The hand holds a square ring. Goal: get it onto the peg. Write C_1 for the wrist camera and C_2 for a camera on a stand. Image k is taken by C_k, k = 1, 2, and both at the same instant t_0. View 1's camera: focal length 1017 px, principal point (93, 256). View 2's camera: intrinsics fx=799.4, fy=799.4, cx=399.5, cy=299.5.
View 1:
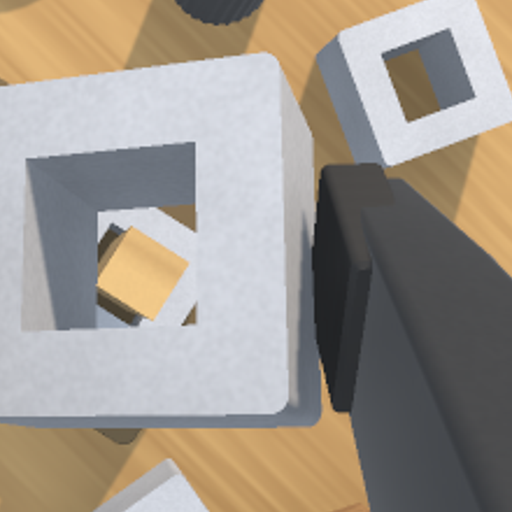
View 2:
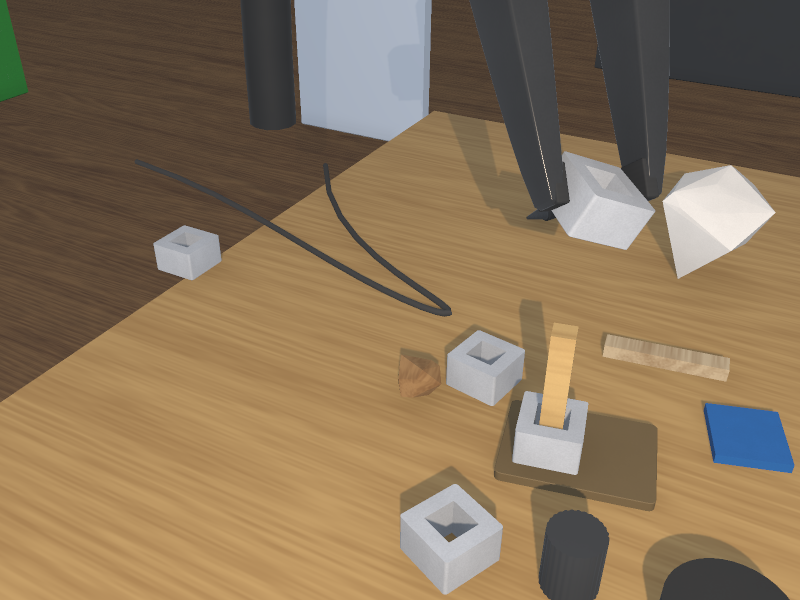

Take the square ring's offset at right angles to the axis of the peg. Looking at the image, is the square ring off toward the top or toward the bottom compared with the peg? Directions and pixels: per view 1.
It's off toward the bottom of the image.
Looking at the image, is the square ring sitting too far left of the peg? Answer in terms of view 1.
Yes
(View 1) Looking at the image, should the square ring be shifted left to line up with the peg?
No
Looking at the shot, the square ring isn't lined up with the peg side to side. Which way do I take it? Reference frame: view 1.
Right
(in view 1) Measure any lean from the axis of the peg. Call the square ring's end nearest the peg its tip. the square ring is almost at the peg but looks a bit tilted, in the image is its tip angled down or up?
its tip is angled down.
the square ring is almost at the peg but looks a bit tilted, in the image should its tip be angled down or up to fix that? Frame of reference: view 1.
its tip should be angled up.
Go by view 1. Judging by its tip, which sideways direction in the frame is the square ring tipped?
Right
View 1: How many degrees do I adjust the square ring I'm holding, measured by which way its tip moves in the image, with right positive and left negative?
-21.7°
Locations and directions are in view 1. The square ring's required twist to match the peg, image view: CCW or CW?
CW
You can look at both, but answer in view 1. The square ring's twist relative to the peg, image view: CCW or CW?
CCW
